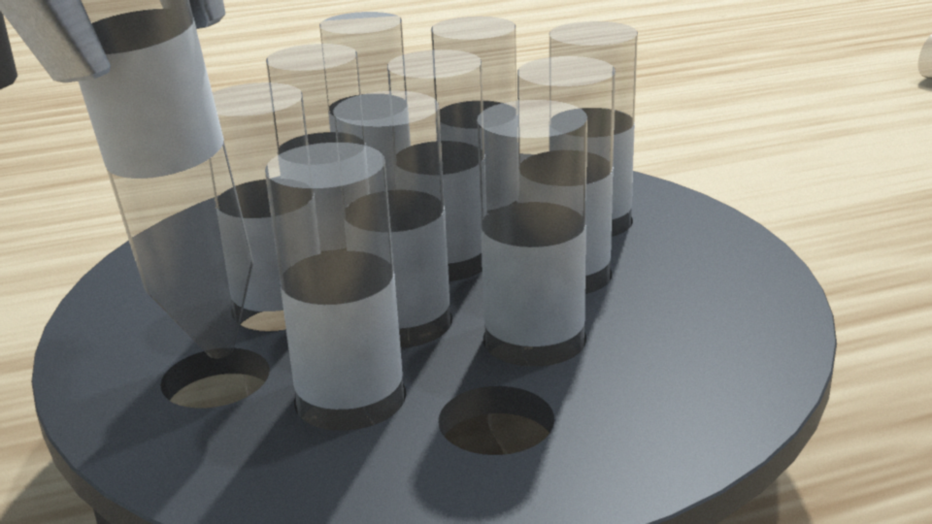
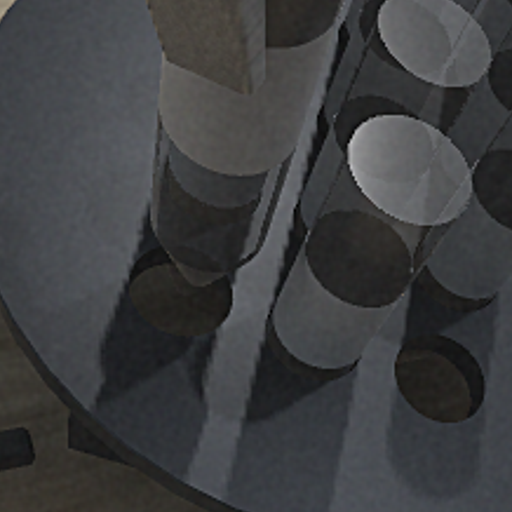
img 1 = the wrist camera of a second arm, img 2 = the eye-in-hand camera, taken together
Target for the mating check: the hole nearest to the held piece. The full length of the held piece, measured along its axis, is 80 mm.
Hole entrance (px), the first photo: [215, 376]
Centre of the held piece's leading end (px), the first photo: [220, 350]
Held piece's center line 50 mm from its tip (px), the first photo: [147, 90]
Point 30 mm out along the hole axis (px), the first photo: [189, 227]
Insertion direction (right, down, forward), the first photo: [0.04, 0.89, 0.46]
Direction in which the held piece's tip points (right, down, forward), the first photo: [0.10, 0.84, 0.53]
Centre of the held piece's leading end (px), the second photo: [198, 275]
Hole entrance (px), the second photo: [181, 290]
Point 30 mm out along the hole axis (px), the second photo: [211, 173]
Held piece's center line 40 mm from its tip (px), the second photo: [231, 110]
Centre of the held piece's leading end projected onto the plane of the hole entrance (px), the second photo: [192, 294]
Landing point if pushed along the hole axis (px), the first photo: [225, 378]

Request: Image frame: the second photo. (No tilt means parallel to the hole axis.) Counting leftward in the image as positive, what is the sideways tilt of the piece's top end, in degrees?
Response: 2.2°

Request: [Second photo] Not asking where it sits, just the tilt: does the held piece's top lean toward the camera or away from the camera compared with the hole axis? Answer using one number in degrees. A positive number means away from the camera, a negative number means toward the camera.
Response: -5.5

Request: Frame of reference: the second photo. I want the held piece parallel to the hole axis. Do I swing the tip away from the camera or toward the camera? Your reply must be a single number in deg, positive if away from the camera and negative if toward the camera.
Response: -5.5

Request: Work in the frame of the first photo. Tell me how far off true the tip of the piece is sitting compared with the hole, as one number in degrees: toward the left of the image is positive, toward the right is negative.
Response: -4.9°

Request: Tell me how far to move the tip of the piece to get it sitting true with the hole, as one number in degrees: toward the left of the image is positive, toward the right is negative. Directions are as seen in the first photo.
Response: 4.9°
